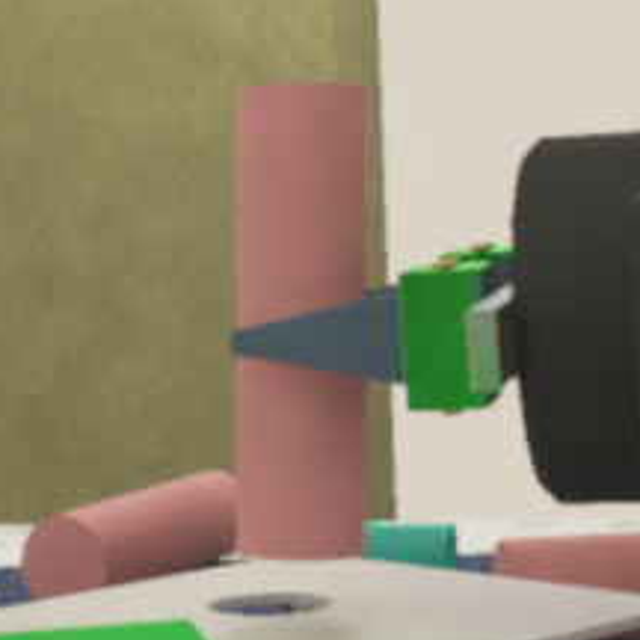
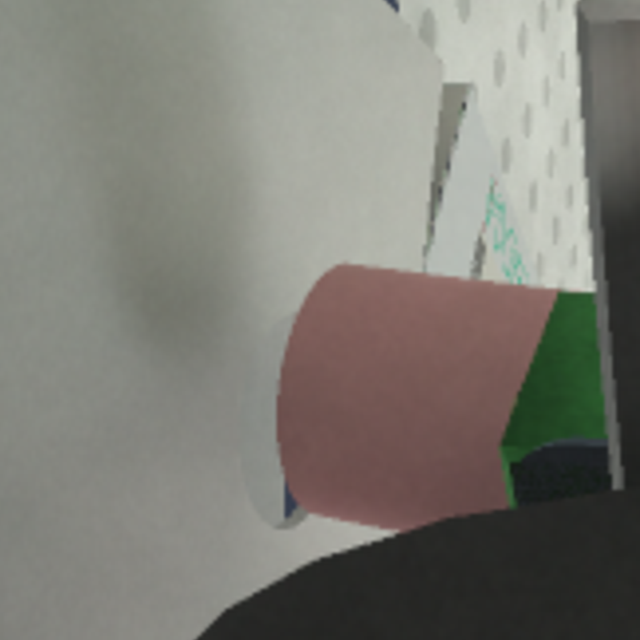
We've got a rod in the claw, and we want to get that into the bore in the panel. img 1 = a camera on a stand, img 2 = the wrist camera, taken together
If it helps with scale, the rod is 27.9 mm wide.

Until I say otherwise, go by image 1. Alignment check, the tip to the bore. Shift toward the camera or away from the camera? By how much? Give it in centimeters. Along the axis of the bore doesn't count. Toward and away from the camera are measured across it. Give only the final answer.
Away, 1.54 cm
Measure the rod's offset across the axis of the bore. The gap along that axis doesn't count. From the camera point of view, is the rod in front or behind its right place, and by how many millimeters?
In front, 15.4 mm
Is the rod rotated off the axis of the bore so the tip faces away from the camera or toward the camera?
Toward
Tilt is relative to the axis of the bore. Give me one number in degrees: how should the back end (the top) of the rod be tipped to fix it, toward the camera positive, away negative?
+2.0°
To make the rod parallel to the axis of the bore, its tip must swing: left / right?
Right
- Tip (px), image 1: (300, 553)
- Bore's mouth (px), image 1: (270, 603)
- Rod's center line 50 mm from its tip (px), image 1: (302, 320)
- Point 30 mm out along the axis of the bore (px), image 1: (265, 469)
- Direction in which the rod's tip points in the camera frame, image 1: [-0.01, 1.00, -0.04]
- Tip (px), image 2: (337, 390)
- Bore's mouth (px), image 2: (292, 422)
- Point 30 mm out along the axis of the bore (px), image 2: (514, 446)
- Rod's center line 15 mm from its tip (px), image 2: (465, 410)
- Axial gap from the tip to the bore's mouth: 1.35 cm
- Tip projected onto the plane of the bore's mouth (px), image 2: (233, 377)
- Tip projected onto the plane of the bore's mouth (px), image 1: (303, 615)
